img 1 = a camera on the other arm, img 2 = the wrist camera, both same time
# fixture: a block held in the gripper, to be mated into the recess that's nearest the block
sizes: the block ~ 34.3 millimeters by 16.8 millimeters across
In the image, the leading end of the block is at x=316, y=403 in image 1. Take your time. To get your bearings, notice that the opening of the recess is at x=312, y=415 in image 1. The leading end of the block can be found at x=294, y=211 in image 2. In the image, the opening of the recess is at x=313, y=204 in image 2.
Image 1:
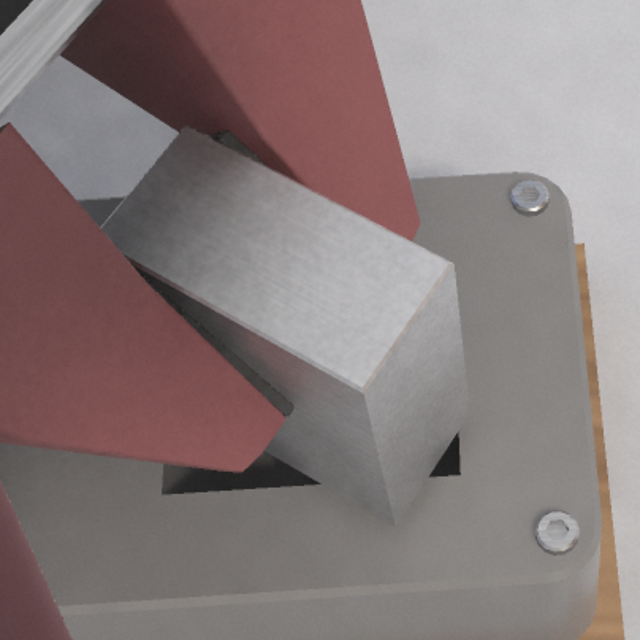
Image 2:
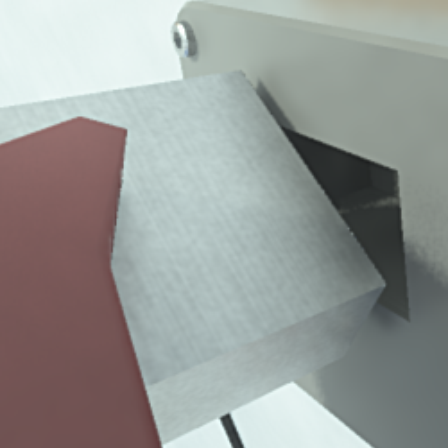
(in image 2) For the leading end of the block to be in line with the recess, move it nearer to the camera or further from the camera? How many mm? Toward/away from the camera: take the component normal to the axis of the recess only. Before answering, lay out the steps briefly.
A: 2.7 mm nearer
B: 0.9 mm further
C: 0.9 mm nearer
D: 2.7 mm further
Image 2: leading end at x=294, y=211, recess at x=313, y=204
Image 1: leading end at x=316, y=403, recess at x=312, y=415
Let g be the gap along the axis, d the offset away from image 2's camera, and s the offset downward in image 2
s ≈ 0.0 mm
In image 2 it looks 2.5 mm out along the axis: 0.89 g + 0.46 d = 2.5
In image 1 it looks 0.9 mm across the axis (right is positive): 0.98 d - 0.21 s = 0.9
Solving: g = 2.3 mm, d = 0.9 mm
Answer: C
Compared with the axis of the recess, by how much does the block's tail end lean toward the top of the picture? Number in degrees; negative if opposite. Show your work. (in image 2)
Leading end at x=294, y=211
20 mm back along its center line: x=130, y=262
If it were straight, that would be at x=132, y=270
The difference has a component of 8.0 px toward the top of the picture
At about 9.31 px/mm, that's 8.0 / 9.31 = 0.9 mm
Its tail end leans asin(0.9 / 20) = 3° that way, so its leading end points toward the bottom of the picture
Answer: 3
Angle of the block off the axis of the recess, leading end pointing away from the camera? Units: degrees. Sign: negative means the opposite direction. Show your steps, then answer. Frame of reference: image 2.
If it were straight, the block would be seen about 64° from end-on
It's seen about 63° from end-on
Its tail end leans 64 - 63 = 1° nearer to the camera, so its leading end points further from the camera
Answer: 1
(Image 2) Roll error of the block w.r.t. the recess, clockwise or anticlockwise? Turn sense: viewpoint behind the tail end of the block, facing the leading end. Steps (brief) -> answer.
Across its leading end, its midline runs from x=231, y=115 to x=366, y=321
Matched to the recess, that would run from x=229, y=177 to x=377, y=255
So it's rolled about 34° clockwise
Answer: clockwise
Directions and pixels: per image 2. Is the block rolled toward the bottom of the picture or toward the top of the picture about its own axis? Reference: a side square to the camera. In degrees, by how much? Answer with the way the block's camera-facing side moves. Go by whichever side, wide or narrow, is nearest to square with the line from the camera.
31° up
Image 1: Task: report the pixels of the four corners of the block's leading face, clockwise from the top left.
x=243, y=289, x=470, y=414, x=395, y=528, x=164, y=393
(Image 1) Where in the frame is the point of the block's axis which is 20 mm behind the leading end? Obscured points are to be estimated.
x=294, y=331
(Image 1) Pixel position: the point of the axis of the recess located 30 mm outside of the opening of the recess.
x=278, y=292
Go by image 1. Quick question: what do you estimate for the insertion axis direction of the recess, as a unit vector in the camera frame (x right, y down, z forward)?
[0.02, 0.57, 0.82]
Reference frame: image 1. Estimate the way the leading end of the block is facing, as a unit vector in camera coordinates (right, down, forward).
[0.02, 0.53, 0.85]
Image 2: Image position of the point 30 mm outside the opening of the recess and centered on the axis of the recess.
x=56, y=298
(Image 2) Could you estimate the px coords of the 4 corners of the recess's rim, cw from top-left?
x=233, y=108, x=397, y=170, x=410, y=322, x=253, y=229
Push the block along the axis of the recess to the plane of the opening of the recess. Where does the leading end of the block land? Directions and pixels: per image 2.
x=310, y=205
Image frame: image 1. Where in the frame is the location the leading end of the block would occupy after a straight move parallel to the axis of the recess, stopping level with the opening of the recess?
x=318, y=412
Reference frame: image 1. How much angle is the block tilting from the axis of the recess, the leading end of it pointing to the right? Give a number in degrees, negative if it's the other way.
1
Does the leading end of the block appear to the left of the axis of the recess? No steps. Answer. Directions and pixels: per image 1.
no
